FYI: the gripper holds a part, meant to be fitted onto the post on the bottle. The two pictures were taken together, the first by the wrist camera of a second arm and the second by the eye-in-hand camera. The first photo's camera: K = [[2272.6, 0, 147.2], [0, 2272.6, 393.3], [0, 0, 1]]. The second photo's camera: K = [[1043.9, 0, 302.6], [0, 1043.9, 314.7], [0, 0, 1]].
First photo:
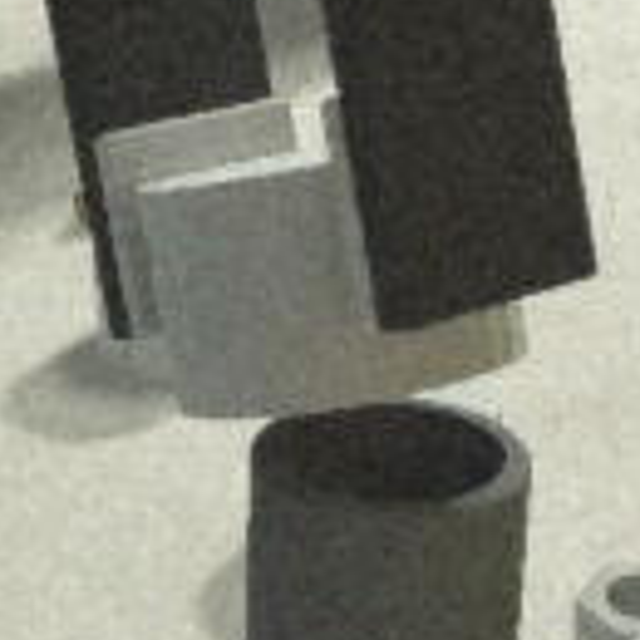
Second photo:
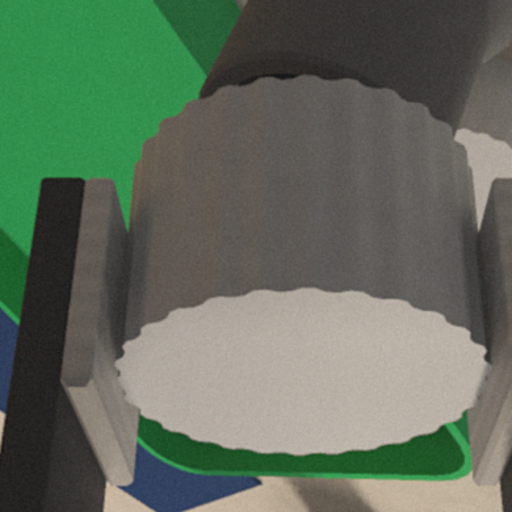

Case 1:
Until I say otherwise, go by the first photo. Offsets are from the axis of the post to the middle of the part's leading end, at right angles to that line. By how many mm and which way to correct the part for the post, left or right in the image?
3.3 mm right
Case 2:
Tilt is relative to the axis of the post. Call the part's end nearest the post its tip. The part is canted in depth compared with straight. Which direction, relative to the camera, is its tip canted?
Toward the camera
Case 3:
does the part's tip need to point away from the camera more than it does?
yes
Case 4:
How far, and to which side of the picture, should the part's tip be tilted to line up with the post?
13° to the left
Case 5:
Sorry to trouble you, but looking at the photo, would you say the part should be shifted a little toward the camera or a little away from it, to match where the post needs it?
away
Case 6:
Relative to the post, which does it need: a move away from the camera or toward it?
away
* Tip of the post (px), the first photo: (390, 450)
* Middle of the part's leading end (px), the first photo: (353, 378)
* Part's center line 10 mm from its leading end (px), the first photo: (332, 262)
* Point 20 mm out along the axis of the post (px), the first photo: (400, 230)
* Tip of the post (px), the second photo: (313, 151)
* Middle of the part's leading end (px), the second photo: (303, 191)
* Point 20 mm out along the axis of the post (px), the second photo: (236, 323)
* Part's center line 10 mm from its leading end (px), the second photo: (303, 287)
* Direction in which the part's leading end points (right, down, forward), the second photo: [0.00, -0.87, 0.49]
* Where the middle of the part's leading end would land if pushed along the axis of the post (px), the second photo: (328, 133)
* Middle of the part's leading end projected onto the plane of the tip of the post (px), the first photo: (350, 454)
